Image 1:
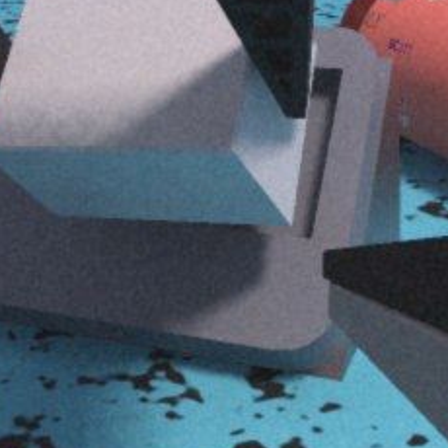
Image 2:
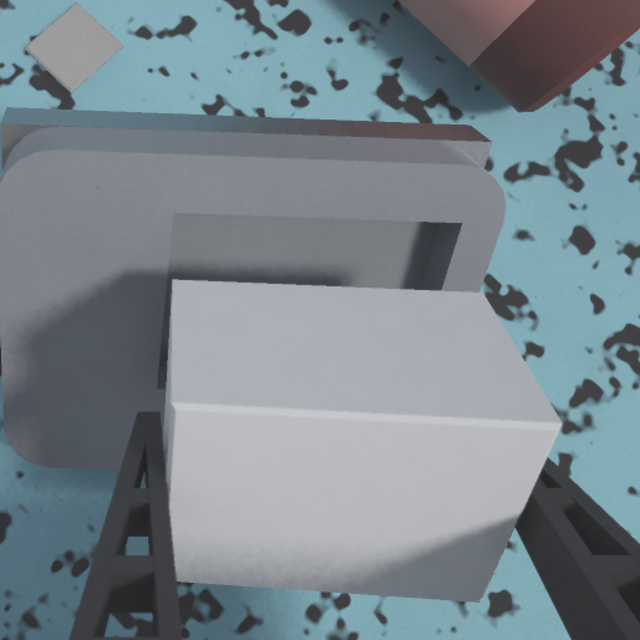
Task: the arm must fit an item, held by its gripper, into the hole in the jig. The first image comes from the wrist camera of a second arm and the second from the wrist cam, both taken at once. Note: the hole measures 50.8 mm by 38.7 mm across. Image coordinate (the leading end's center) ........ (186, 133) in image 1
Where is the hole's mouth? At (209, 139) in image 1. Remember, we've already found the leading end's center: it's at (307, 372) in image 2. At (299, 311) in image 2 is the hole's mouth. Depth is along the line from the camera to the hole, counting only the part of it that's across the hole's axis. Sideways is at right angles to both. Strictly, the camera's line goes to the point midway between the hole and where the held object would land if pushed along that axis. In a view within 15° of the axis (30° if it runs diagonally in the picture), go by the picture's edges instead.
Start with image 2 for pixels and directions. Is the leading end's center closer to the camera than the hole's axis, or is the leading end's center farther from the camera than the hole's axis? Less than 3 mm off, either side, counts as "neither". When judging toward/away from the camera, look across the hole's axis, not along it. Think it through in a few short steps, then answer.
Image 2: leading end at (307, 372), hole at (299, 311)
Image 1: leading end at (186, 133), hole at (209, 139)
Let g be the gap along the axis, d the offset away from image 2's camera, and s the offset to the right in image 2
s ≈ -2.7 mm
In image 2 it looks 10.5 mm out along the axis: 0.58 g + 0.82 d + 0.01 s = 10.5
In image 1 it looks 3.3 mm out along the axis: 0.55 g - 0.82 d - 0.16 s = 3.3
Solving: g = 11.9 mm, d = 4.5 mm
Answer: Farther
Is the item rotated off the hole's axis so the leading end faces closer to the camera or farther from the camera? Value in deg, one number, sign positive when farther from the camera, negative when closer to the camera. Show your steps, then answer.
If it were straight, the item would be seen about 40° from end-on
It's seen about 41° from end-on
Its tail end leans 41 - 40 = 1° farther from the camera, so its leading end points closer to the camera
Answer: -1
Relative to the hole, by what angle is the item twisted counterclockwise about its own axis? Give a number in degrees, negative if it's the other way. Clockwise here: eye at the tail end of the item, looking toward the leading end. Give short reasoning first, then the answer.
Across its leading end, its midline runs from (171, 365) to (447, 379)
Matched to the hole, that would run from (171, 361) to (446, 383)
So it's rolled about 2° counterclockwise
Answer: 2
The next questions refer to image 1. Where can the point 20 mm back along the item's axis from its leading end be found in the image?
(146, 85)
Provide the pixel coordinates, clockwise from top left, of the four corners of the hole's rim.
(125, 57), (343, 68), (311, 238), (76, 210)
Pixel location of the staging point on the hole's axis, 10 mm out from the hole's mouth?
(196, 115)
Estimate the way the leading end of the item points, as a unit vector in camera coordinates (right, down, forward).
[0.41, 0.54, 0.73]
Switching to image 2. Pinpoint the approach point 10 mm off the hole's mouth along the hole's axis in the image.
(312, 342)
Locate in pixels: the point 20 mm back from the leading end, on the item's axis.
(326, 455)
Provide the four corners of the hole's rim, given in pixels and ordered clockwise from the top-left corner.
(173, 212), (462, 223), (408, 396), (156, 389)
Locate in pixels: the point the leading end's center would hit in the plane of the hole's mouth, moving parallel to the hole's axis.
(293, 334)
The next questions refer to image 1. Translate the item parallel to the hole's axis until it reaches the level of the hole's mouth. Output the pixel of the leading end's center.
(202, 161)
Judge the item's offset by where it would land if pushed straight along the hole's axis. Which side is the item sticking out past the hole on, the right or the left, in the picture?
left
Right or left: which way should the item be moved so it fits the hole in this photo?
right
